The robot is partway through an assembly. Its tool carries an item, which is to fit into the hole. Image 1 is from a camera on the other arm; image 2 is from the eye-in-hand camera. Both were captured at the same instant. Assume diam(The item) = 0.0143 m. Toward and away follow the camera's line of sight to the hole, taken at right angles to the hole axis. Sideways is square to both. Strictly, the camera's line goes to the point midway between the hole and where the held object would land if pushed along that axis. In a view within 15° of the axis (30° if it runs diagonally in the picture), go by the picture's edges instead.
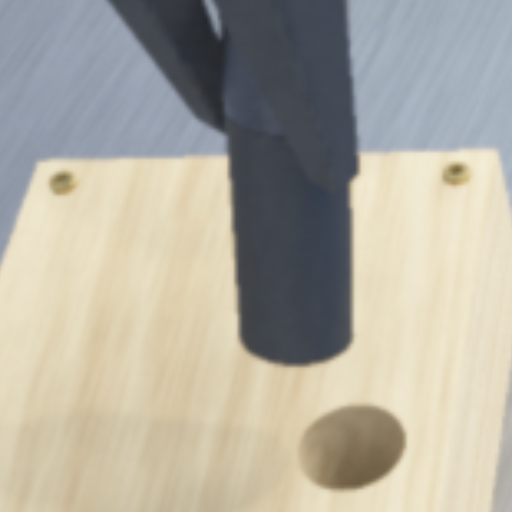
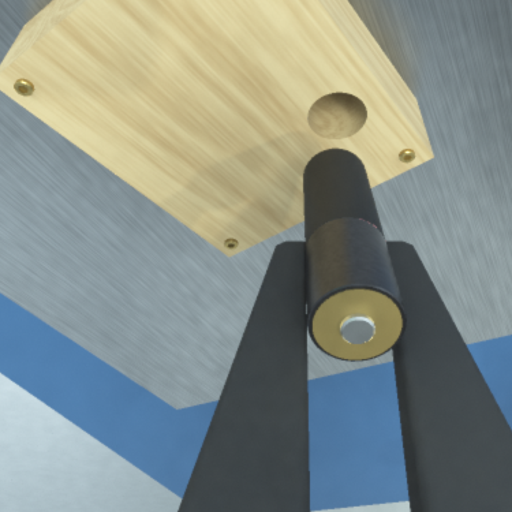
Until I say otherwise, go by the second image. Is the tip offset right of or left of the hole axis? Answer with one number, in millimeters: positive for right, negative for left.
-2.4
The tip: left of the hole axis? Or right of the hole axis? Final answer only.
left
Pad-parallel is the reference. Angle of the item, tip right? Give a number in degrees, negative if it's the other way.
0
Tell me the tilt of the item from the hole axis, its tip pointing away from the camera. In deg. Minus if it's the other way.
+20
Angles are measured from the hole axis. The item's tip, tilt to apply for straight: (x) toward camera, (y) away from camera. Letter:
x
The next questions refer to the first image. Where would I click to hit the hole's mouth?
(351, 446)
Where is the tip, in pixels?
(296, 337)
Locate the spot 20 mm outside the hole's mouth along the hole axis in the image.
(314, 349)
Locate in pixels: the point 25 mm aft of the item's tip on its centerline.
(289, 156)
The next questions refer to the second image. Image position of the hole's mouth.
(337, 116)
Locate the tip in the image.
(334, 177)
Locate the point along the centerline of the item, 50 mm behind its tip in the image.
(357, 326)
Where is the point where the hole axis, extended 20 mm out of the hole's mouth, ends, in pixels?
(344, 172)
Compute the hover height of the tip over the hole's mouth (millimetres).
21.0 mm
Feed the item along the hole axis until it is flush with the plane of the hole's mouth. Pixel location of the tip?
(327, 118)
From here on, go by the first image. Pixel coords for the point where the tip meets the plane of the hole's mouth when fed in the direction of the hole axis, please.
(337, 440)
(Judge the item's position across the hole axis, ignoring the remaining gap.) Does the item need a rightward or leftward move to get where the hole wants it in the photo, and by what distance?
Rightward, 1.5 mm
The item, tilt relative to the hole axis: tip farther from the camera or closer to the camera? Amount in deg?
closer, 11°
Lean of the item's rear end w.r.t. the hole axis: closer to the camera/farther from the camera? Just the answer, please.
farther
